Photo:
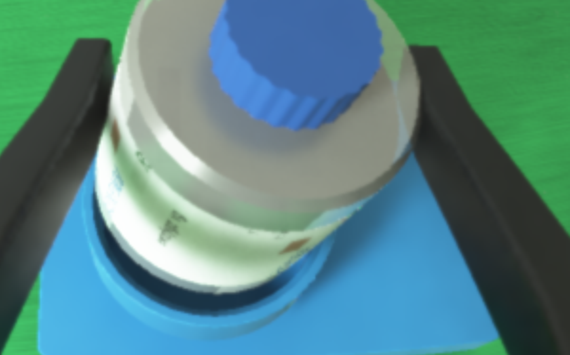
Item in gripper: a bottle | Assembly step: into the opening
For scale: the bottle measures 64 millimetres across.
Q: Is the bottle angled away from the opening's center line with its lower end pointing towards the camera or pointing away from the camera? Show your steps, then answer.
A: Lower end at (209, 183)
50 mm back along its center line: (263, 95)
If it were straight, that would be at (227, 95)
The difference has a component of 8.5 px away from the camera
At about 3.97 px/mm, that's 8.5 / 3.97 = 2.1 mm
Its rear end leans asin(2.1 / 50) = 2° that way, so its lower end points towards the camera
Answer: towards

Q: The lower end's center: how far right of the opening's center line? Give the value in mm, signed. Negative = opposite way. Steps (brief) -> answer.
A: Lower end at (209, 183), opening at (211, 199)
Gap along the axis ≈ 8.5 mm
Pushed straight in, it lands at (207, 194)
Its miss has a component of 5.6 px left
Scale that way ≈ 3.46 px/mm
Offset = 5.6 / 3.46 = 1.6 mm
Answer: -1.6

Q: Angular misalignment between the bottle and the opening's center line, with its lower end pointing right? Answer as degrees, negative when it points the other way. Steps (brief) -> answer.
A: Lower end at (209, 183)
50 mm back along its center line: (263, 95)
If it were straight, that would be at (227, 95)
The difference has a component of 35.6 px right
At about 4.61 px/mm, that's 35.6 / 4.61 = 7.7 mm
Its rear end leans asin(7.7 / 50) = 9° that way, so its lower end points left
Answer: -9

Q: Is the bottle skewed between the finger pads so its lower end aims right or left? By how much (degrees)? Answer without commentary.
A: left, 15°

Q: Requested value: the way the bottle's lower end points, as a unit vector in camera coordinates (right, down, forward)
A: [-0.26, 0.52, 0.81]

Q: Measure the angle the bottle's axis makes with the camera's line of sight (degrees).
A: 27°
